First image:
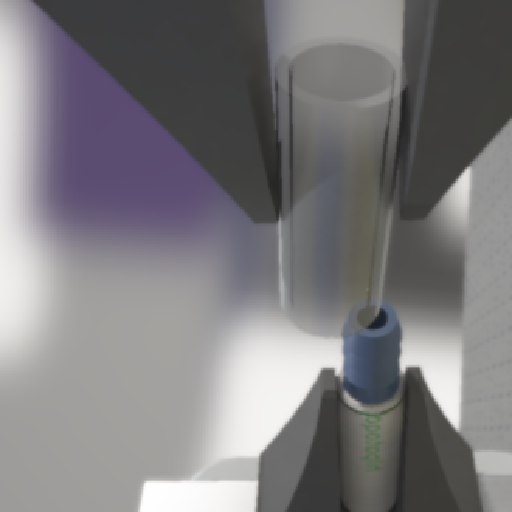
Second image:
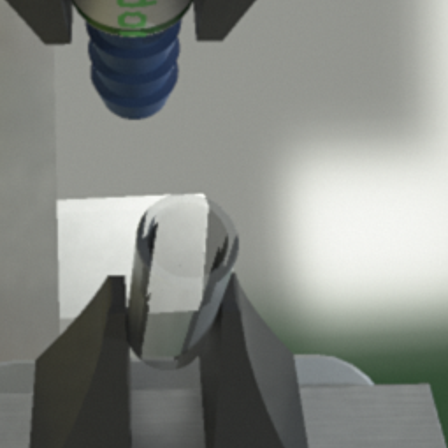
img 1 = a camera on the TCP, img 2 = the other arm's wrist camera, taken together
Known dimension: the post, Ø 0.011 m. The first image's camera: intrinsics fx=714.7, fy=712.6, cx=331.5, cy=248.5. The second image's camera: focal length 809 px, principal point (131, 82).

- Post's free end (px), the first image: (372, 317)
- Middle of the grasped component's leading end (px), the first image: (330, 299)
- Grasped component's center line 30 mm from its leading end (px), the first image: (339, 129)
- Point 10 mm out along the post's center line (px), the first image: (373, 279)
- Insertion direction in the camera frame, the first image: [0.03, 0.70, 0.71]
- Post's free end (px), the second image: (134, 91)
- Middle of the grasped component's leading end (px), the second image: (187, 238)
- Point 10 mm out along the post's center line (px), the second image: (135, 132)
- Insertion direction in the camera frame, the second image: [-0.01, -0.58, -0.82]
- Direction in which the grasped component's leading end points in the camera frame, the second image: [0.04, -0.58, -0.82]
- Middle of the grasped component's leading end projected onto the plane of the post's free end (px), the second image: (194, 172)
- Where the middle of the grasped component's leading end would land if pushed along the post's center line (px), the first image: (333, 375)
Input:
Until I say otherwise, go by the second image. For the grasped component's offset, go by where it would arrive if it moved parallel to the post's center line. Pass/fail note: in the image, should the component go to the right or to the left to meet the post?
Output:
To the left
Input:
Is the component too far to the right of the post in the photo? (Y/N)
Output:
Y
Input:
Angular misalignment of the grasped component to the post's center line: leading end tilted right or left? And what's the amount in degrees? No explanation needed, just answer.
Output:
Right, 3°
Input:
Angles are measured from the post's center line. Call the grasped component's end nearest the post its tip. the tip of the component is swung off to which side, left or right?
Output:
right
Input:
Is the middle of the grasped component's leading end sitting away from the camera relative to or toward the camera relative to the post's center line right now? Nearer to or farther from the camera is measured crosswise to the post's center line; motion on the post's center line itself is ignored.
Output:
Toward
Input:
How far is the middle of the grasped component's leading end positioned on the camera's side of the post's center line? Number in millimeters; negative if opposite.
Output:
11.4
